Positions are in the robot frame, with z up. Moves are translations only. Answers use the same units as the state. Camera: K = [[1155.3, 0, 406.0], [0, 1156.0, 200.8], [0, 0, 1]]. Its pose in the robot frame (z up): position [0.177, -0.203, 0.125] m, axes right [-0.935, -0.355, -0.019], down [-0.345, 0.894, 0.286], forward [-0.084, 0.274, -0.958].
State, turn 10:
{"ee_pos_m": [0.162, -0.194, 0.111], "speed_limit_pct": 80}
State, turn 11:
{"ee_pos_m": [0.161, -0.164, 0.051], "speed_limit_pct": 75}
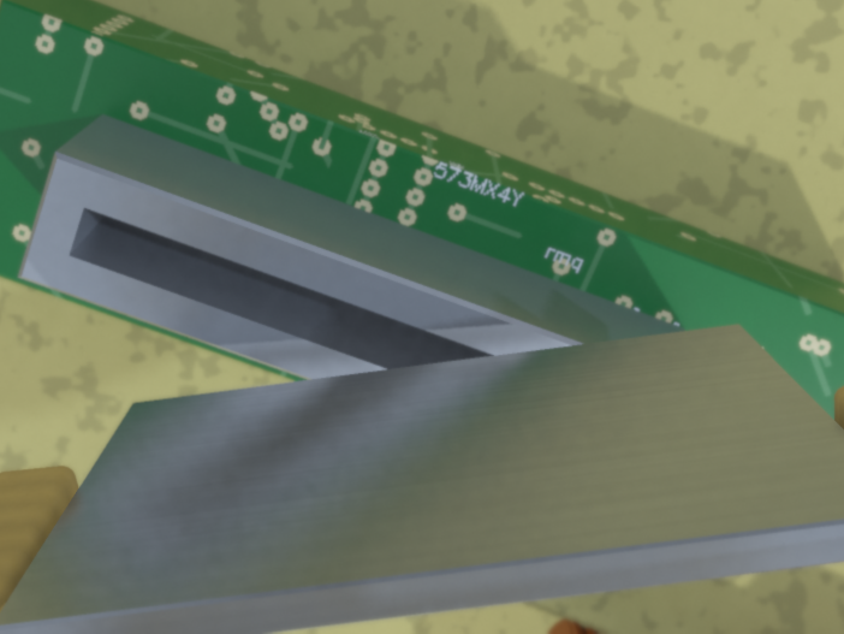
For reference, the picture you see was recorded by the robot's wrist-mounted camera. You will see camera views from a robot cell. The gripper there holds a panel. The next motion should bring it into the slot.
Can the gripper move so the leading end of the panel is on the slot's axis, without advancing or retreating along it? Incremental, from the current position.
[0.006, 0.000, 0.000]
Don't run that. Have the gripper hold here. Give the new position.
[0.161, -0.164, 0.051]
